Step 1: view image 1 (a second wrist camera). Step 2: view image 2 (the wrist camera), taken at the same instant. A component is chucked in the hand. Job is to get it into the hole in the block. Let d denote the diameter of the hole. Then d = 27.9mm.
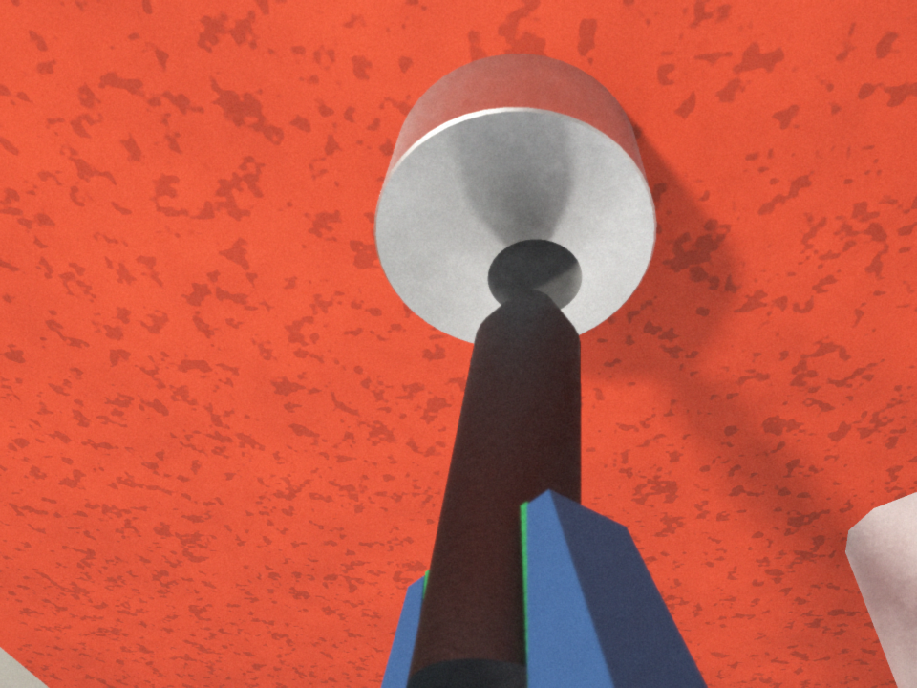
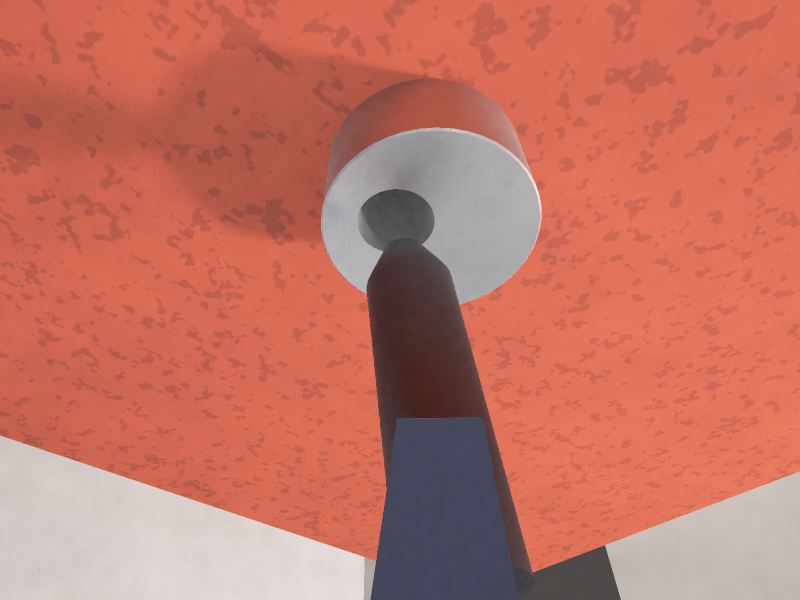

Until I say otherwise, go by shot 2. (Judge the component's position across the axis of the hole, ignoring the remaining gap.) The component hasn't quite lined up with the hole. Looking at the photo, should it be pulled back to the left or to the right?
It should be pulled back to the left.
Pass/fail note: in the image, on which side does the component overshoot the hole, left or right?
Right
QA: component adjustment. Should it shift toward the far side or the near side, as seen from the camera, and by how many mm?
Near side, 0.6 mm
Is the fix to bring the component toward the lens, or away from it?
Toward the lens, 0.6 mm.
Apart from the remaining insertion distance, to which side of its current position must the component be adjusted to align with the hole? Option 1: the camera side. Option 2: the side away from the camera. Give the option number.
1
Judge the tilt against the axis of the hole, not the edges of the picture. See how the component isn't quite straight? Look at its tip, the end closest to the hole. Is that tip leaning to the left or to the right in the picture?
Left
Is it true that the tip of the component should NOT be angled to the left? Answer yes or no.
yes
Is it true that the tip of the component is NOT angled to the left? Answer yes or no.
no
